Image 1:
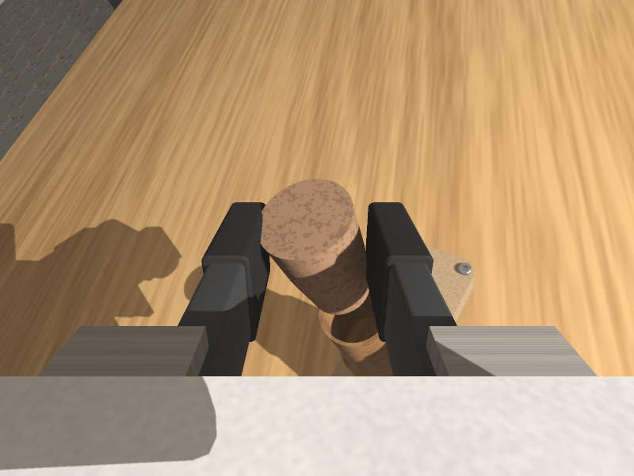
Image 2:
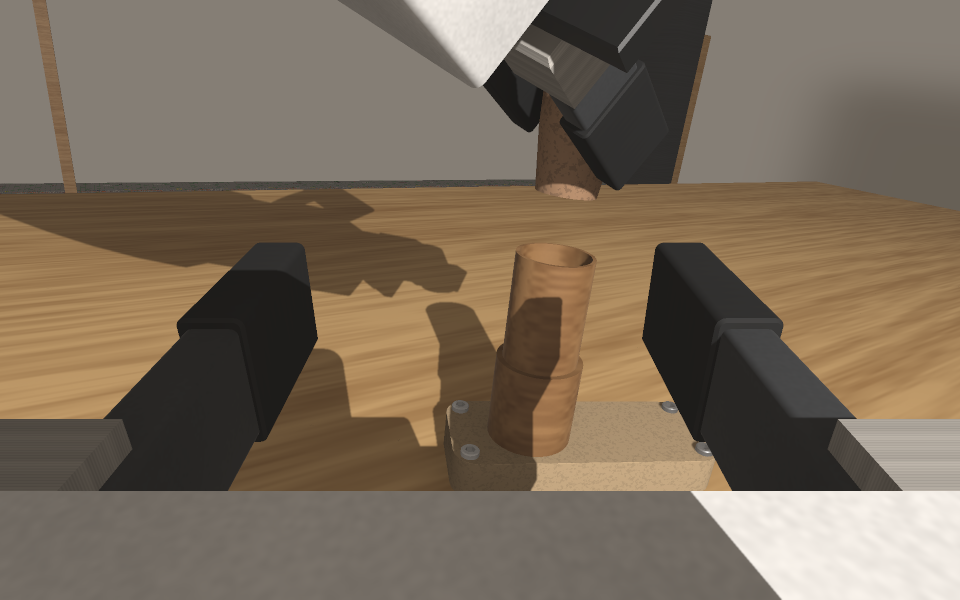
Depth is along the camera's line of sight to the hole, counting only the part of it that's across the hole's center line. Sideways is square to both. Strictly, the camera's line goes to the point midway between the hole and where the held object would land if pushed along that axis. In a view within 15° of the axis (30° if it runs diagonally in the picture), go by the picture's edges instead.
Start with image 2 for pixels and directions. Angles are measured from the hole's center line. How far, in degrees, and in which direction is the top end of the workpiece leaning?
2° to the right

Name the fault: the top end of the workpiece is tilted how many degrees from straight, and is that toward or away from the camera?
2 degrees away from the camera
